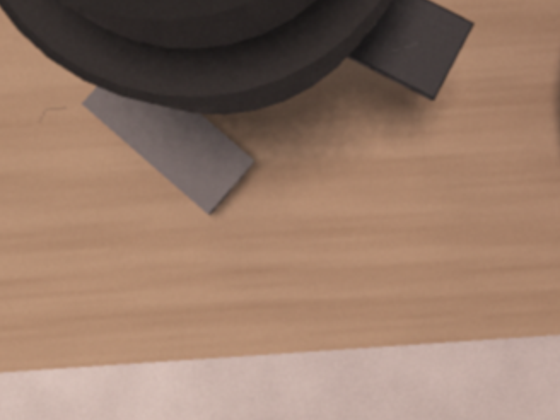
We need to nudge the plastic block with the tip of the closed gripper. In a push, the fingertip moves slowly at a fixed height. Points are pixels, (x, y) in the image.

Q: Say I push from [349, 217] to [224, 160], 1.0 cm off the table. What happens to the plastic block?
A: It slides along with almost no turn.
